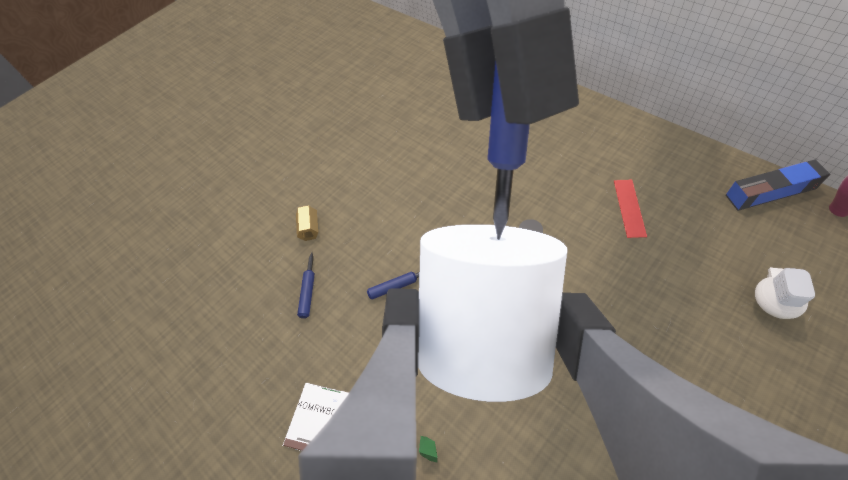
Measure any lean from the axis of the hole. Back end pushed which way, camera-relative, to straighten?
Away from the camera.

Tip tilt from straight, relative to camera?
5.2° away from the camera.
